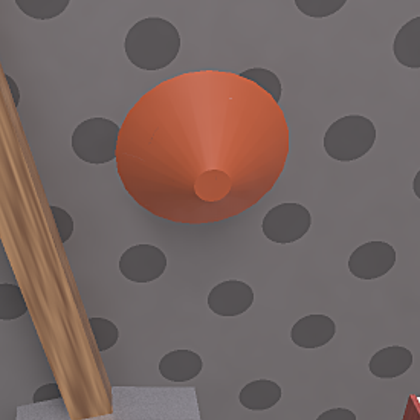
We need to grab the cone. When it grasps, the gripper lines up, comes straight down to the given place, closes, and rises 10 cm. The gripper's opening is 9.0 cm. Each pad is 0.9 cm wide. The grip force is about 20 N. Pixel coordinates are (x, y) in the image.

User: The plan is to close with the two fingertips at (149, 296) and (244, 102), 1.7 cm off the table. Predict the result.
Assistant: It slips out of the fingers as they lift.
